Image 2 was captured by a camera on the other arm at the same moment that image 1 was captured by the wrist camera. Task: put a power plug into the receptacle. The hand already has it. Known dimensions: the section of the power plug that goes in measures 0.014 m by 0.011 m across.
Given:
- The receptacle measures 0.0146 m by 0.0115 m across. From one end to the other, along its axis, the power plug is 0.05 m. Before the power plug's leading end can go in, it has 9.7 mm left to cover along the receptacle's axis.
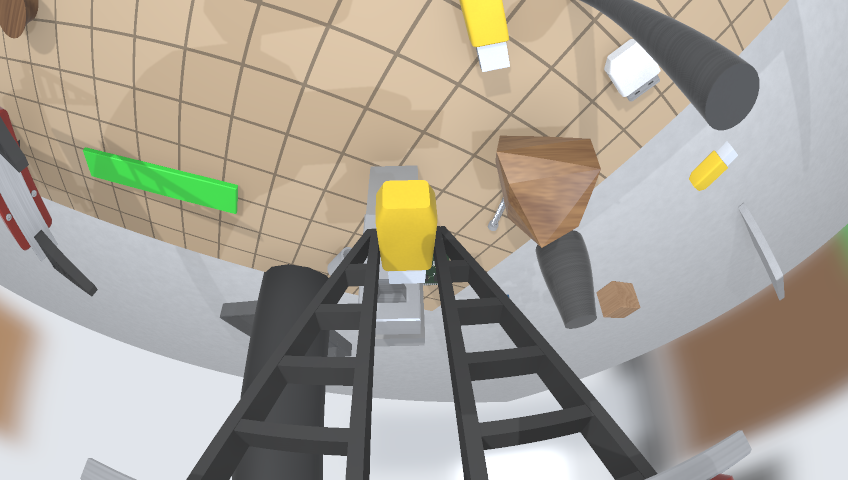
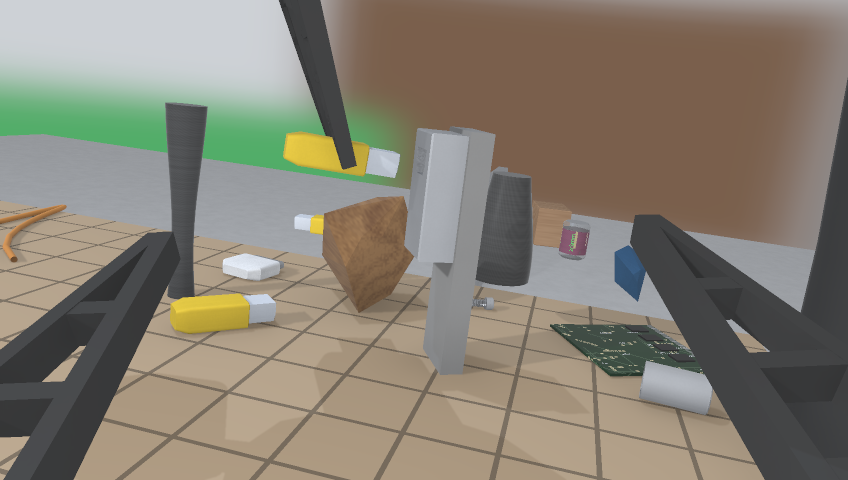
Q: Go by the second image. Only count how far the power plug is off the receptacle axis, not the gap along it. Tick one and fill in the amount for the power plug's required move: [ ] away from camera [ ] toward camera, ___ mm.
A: Toward camera, 8 mm

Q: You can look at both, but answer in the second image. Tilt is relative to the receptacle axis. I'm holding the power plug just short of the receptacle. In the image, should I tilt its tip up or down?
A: Up
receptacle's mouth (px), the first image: x=389, y=290
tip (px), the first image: x=406, y=271
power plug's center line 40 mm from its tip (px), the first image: x=406, y=213
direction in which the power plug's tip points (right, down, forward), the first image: [-0.02, 0.52, 0.85]
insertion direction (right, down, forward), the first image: [0.00, 0.60, 0.80]
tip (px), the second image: x=395, y=164
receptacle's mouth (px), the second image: x=420, y=160
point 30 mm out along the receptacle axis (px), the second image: x=354, y=155
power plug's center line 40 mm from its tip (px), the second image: x=307, y=149
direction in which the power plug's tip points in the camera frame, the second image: [0.95, 0.13, 0.29]
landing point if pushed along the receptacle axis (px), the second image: x=415, y=166
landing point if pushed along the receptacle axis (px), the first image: x=407, y=282

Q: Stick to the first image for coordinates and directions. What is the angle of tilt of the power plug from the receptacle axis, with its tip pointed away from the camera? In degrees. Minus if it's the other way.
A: +5

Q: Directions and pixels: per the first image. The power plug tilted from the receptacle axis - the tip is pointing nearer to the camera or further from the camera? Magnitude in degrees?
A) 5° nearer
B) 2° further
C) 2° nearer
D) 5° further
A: D

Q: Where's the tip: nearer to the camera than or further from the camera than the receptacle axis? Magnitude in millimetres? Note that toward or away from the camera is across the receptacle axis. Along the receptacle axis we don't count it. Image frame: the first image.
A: further, 3 mm

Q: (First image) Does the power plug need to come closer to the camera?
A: Yes.
